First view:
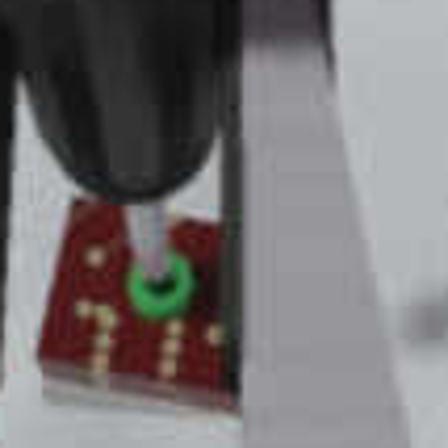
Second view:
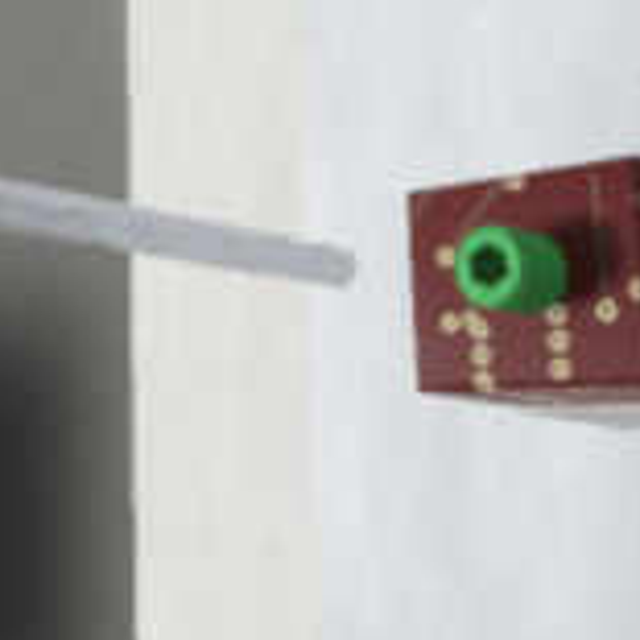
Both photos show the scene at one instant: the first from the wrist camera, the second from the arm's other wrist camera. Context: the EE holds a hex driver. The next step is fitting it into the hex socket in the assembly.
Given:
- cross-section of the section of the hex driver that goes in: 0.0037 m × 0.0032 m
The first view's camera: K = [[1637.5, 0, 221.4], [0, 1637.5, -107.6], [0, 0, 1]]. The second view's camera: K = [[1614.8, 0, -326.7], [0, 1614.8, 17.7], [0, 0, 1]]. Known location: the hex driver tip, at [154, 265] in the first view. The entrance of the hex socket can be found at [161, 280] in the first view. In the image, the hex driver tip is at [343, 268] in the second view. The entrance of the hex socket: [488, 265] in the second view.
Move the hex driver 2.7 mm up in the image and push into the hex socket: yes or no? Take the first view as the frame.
No. Roll the hex driver 11 deg clockwise, as seen from its back end. Then make that move, and guide it straight in.

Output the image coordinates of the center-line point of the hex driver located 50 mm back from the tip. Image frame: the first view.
[130, 104]

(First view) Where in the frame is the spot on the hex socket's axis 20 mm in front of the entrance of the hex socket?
[156, 235]

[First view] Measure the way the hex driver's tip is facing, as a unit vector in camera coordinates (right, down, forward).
[0.00, 0.45, 0.89]

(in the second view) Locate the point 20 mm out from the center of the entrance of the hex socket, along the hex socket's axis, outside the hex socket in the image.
[324, 234]

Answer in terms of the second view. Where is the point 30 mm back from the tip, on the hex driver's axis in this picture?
[57, 214]

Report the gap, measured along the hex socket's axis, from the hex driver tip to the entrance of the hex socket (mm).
18.2 mm

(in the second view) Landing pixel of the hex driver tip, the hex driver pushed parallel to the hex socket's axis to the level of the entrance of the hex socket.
[492, 295]

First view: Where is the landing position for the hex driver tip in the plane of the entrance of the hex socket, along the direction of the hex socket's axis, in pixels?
[158, 303]
